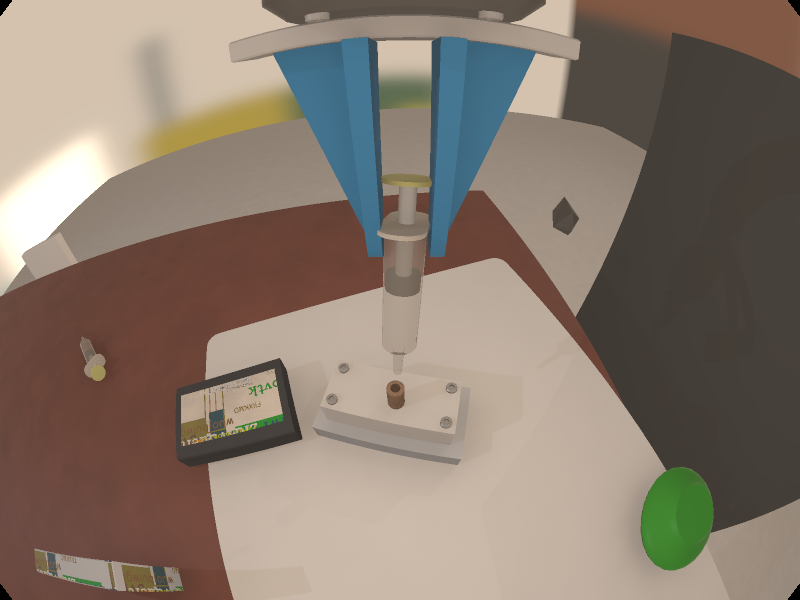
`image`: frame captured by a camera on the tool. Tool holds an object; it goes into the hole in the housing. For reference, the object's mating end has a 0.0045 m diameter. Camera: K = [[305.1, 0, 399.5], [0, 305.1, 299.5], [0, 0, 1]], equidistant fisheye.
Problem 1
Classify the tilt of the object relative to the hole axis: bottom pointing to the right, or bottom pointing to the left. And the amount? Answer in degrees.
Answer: Left, 4°
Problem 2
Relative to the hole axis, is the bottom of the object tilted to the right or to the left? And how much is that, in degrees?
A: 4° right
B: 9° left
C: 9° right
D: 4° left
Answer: D
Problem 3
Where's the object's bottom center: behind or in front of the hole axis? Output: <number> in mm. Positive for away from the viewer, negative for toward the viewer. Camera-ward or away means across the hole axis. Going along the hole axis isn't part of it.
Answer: -0.1
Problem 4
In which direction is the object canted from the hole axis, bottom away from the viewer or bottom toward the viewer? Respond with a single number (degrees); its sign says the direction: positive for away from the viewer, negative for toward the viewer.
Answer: -14
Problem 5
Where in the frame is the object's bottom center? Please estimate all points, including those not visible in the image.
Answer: [397, 372]
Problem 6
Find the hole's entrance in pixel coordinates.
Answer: [395, 388]
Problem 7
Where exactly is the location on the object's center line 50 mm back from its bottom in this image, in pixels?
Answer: [403, 272]
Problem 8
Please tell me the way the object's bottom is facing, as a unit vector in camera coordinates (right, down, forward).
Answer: [-0.05, 0.85, 0.53]
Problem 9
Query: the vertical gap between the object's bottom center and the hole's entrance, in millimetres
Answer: 15.7 mm
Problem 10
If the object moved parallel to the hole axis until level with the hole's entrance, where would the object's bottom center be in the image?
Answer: [398, 388]
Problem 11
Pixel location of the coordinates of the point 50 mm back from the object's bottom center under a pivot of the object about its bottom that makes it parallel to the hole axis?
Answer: [394, 293]
